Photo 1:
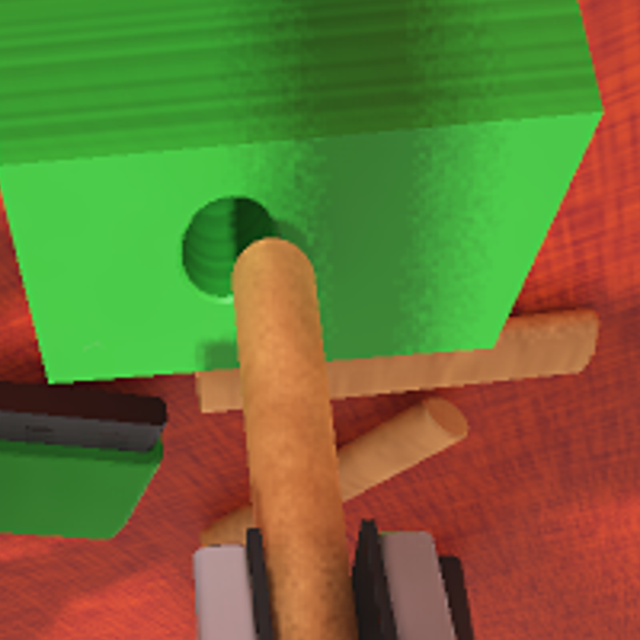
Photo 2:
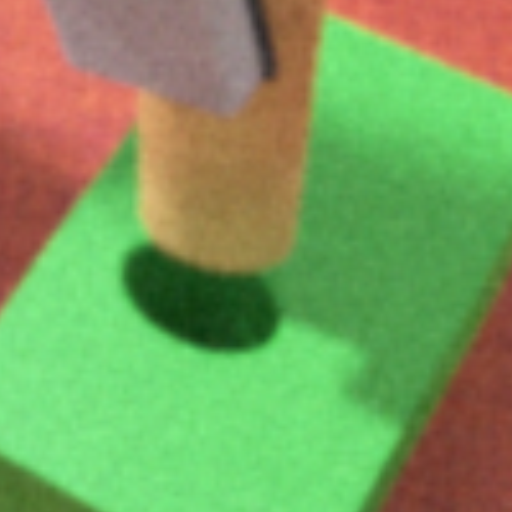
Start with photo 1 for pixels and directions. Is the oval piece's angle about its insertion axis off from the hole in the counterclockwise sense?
Yes.

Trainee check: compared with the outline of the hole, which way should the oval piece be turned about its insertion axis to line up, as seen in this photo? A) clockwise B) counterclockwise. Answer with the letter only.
A

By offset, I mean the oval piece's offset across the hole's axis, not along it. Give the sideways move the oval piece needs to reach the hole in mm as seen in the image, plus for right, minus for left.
-4.4 mm
